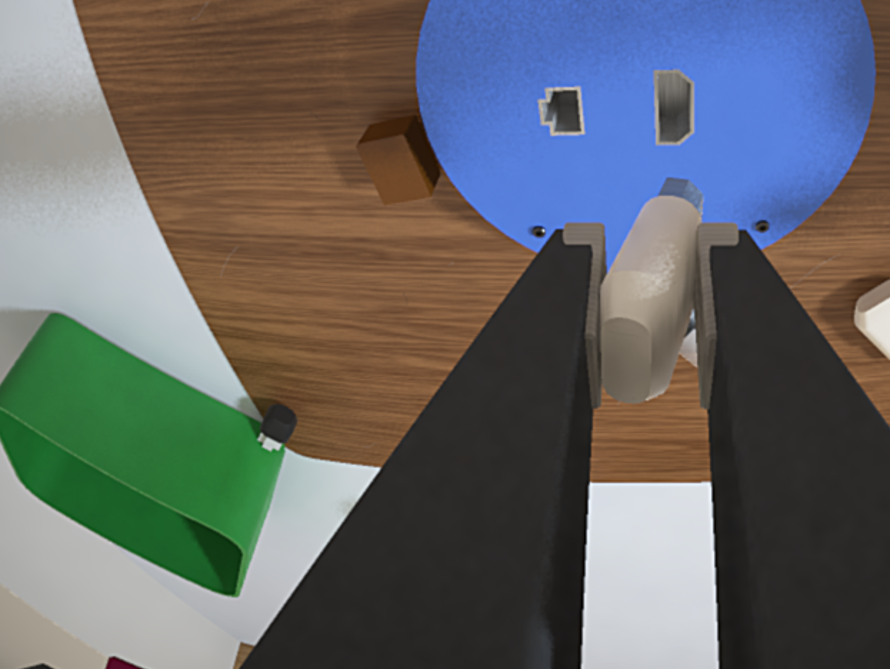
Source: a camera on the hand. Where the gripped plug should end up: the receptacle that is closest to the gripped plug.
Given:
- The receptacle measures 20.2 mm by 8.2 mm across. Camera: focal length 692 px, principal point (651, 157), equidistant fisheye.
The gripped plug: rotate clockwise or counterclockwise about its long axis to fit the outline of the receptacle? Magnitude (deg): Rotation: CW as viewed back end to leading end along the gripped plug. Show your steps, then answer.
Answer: Across its leading end, its midline runs from (665, 218) to (701, 223)
Matched to the receptacle, that would run from (665, 219) to (701, 222)
So it's rolled about 2° clockwise
=> Counterclockwise, 2 degrees
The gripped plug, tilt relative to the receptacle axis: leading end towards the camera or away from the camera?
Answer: Away
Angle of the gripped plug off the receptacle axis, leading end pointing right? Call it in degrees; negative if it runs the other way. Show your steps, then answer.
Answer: Leading end at (683, 221)
30 mm back along its center line: (649, 305)
If it were straight, that would be at (690, 328)
The difference has a component of 39.0 px left
At about 5.87 px/mm, that's 39.0 / 5.87 = 6.6 mm
Its back end leans asin(6.6 / 30) = 13° that way, so its leading end points right
=> 13
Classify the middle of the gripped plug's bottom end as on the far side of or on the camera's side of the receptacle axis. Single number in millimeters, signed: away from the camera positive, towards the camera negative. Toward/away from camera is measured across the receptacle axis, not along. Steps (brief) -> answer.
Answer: Leading end at (683, 221), receptacle at (674, 108)
Gap along the axis ≈ 43.2 mm
Pushed straight in, it lands at (677, 116)
Its miss has a component of 8.3 px away from the camera
Scale that way ≈ 3.39 px/mm
Offset = 8.3 / 3.39 = 2.4 mm
=> 2.4
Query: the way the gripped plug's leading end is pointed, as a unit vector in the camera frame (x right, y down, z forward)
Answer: [0.23, -0.40, 0.89]
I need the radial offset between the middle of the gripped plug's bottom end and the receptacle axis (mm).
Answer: 2.5 mm
